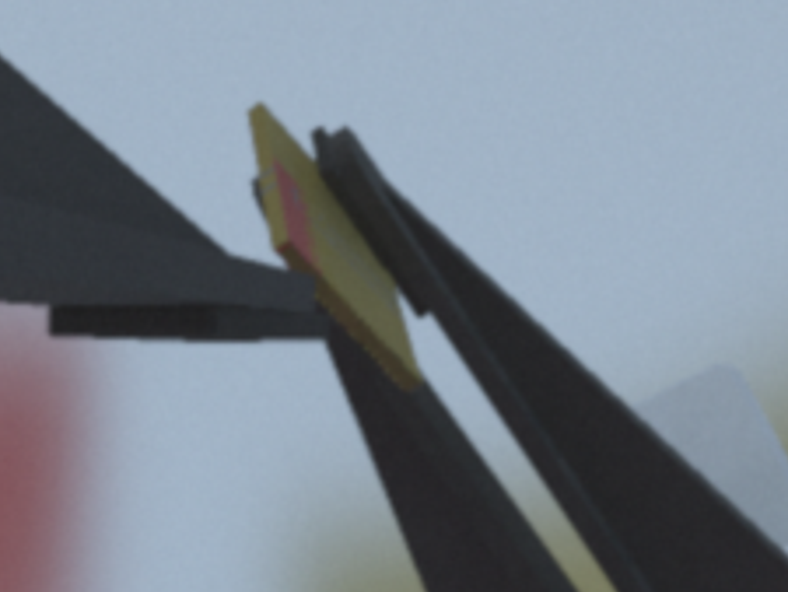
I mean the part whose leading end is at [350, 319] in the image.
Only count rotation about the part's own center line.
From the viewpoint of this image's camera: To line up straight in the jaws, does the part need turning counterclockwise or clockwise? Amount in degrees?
Clockwise, 7°

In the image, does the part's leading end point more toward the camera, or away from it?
Toward
